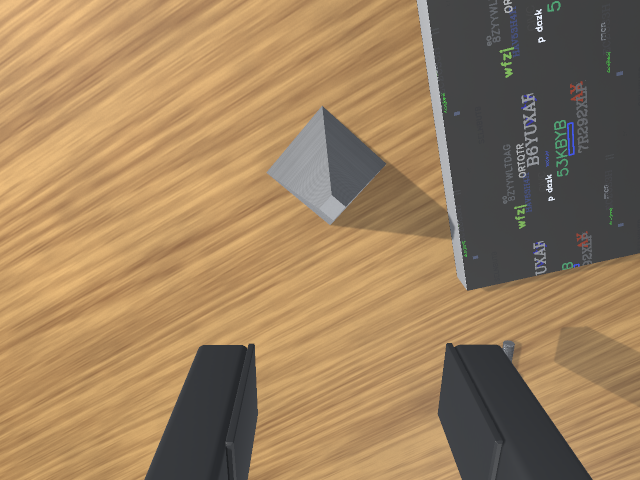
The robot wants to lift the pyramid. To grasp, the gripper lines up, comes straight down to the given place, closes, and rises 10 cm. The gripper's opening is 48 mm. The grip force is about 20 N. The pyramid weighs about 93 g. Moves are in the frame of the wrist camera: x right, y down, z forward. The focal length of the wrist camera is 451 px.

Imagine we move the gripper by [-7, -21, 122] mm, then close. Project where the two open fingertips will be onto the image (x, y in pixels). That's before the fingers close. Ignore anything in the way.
[276, 268] and [367, 268]

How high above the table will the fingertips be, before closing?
66 mm

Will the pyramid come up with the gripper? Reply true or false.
false
